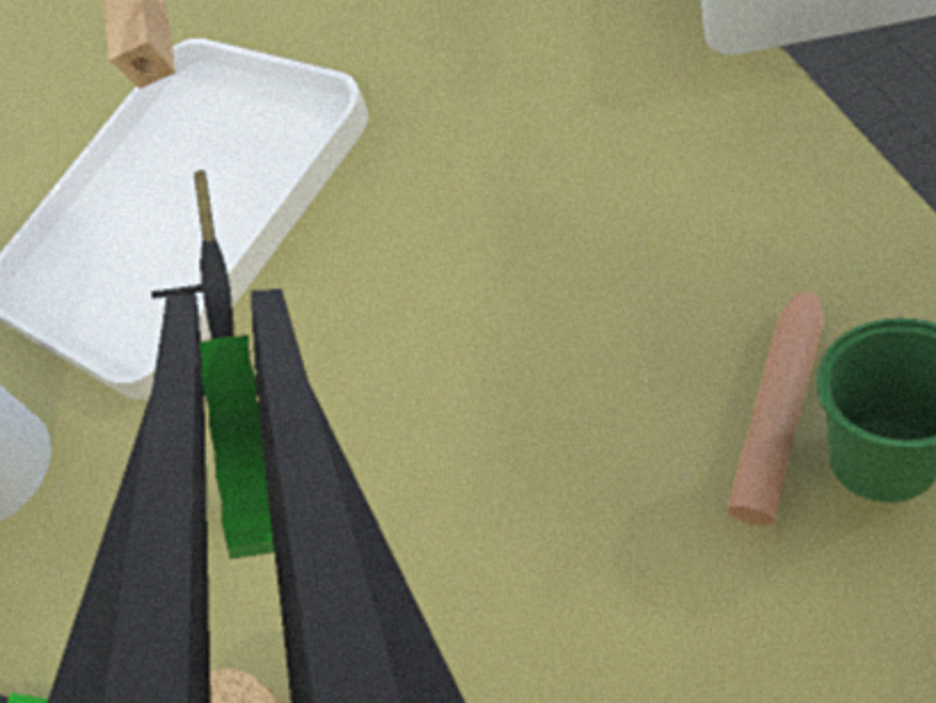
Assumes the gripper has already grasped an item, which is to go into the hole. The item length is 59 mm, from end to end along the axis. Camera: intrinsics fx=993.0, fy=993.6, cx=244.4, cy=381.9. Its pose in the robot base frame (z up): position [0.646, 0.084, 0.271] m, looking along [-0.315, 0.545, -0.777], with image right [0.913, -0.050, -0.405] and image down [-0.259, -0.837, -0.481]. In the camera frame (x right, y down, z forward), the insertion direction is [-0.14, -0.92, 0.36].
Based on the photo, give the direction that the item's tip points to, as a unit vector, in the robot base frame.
[0.00, 0.98, 0.21]
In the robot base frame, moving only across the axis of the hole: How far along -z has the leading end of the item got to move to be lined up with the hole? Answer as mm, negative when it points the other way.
-5
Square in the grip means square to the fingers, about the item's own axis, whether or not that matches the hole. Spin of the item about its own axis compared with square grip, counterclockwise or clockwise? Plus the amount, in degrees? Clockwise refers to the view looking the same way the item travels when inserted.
Hard to tell from this view: probably between 10 degrees clockwise and 23 degrees counterclockwise. I'd look again from closer, or from another side.
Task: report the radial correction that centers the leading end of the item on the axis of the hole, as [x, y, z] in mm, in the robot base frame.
[-5.0, -1.2, 5.2]
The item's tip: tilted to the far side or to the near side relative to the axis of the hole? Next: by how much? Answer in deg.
0 degrees
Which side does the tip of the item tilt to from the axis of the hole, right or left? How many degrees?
0 degrees
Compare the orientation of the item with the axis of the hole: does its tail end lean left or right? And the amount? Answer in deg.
0 degrees
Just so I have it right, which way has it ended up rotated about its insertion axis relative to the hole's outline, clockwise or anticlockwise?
Clockwise
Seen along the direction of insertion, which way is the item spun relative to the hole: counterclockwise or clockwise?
It's spun clockwise.
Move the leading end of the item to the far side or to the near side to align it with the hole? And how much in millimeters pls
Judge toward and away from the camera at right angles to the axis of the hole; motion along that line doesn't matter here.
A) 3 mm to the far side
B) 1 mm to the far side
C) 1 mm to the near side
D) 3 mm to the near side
D
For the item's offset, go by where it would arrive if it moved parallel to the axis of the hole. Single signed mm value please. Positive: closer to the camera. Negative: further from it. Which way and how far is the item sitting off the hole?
-3
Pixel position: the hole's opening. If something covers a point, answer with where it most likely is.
(143, 66)
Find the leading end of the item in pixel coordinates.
(200, 176)
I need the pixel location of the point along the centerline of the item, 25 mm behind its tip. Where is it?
(220, 320)
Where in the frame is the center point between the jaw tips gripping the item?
(226, 330)
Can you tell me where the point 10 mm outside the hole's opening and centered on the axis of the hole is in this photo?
(149, 118)
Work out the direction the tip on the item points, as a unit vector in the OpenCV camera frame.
[-0.14, -0.92, 0.37]
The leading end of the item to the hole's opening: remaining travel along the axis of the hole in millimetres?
20 mm
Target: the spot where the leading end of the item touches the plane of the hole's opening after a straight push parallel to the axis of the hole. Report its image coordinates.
(185, 74)
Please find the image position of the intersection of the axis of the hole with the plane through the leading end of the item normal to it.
(156, 170)
